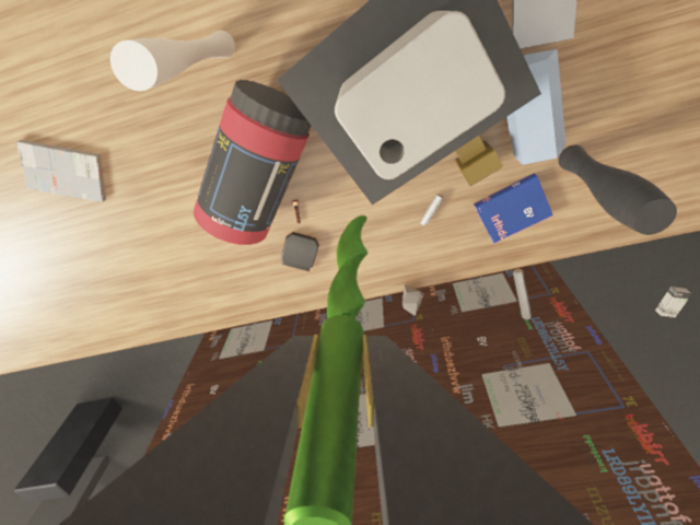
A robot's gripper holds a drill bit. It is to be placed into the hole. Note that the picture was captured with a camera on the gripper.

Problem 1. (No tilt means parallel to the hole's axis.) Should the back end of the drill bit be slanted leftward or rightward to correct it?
It should be slanted rightward.
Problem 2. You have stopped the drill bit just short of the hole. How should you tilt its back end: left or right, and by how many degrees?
Right, 2°
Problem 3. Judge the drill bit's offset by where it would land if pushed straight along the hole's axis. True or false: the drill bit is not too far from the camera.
False
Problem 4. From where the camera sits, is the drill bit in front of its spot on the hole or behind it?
behind
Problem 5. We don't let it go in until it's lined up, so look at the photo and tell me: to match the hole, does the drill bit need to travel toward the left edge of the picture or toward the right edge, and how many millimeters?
Toward the right edge, 18.4 mm
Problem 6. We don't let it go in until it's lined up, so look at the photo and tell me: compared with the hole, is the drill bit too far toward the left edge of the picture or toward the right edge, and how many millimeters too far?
Toward the left edge, 18.4 mm
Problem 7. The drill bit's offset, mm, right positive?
-18.4 mm
